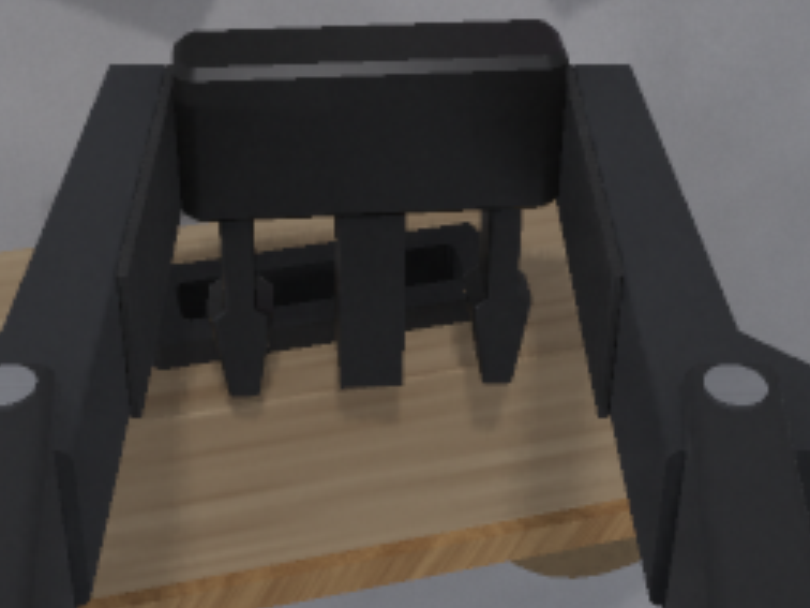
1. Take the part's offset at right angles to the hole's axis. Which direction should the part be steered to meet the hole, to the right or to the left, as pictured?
It should be steered to the left.
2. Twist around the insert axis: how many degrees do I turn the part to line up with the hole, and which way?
10°, counterclockwise
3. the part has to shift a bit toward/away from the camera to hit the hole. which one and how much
away, 19.7 mm
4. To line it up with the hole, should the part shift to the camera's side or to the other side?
the other side
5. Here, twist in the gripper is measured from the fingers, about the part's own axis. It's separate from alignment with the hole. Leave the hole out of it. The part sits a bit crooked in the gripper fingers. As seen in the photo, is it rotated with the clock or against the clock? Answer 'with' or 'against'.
against
